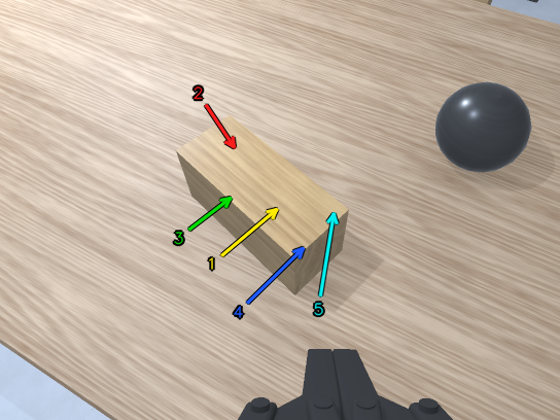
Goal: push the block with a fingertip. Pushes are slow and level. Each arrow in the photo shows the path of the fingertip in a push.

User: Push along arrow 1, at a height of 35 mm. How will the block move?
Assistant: It slides, and turns counterclockwise by about 25° (seen from above).
